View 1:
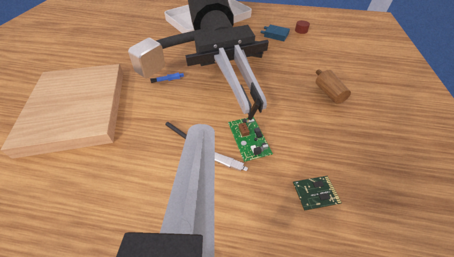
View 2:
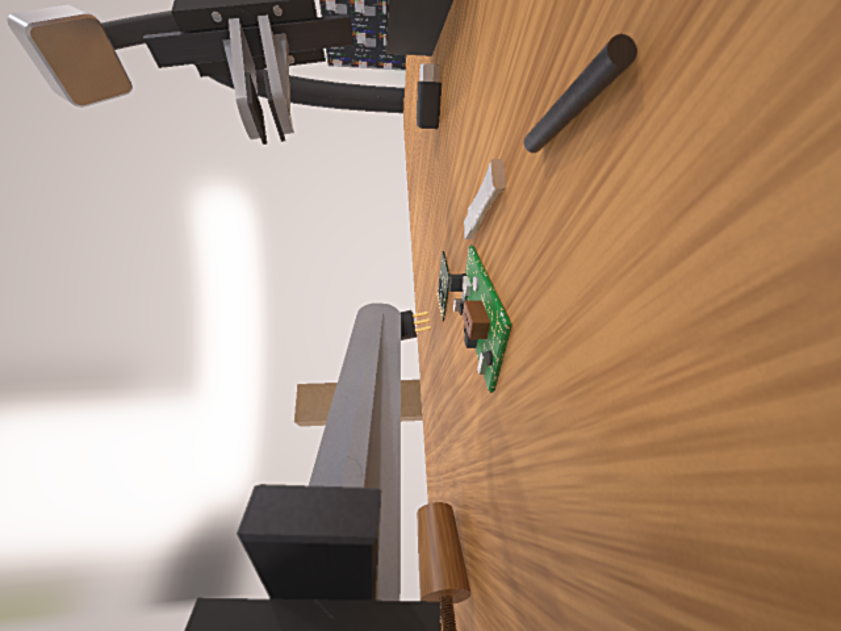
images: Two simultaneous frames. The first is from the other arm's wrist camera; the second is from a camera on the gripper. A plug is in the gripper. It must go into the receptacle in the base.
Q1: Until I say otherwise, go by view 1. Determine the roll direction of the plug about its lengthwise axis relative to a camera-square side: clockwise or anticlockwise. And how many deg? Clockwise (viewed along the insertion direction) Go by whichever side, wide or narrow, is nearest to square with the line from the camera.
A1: Hard to tell from this view: probably between 0.0° and 48.0° anticlockwise. A closer look or another angle would help.
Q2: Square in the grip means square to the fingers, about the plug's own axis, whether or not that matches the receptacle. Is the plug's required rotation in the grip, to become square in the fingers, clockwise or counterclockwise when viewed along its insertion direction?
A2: Counterclockwise
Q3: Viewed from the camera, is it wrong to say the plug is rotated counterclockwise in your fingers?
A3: Yes
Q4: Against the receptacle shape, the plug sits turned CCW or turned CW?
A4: CW
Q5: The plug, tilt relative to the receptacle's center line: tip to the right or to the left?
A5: Left
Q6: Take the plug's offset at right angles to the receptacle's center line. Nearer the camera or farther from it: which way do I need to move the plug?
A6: Farther from it.
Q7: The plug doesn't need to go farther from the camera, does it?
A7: Yes, it does.
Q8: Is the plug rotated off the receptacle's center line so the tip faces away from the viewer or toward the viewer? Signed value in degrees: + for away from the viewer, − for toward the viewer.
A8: -4.1
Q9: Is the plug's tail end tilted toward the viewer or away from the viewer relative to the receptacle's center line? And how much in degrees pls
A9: Away, 4.1°
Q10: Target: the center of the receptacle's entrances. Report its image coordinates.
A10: (244, 127)
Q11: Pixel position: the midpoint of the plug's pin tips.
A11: (247, 120)
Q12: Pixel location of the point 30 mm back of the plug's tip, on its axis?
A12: (257, 102)
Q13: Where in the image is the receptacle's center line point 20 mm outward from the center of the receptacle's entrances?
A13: (245, 116)
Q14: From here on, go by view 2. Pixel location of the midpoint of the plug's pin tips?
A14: (429, 320)
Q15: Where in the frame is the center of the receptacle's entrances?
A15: (466, 319)
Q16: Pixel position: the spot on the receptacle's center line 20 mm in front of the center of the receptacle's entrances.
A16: (420, 320)
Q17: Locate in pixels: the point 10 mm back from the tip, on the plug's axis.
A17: (406, 325)
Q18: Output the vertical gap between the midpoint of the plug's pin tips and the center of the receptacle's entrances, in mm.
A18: 15.7 mm
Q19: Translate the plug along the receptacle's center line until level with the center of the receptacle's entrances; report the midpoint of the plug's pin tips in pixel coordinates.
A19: (464, 319)
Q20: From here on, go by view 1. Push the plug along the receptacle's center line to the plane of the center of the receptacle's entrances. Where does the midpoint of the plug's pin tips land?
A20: (246, 128)
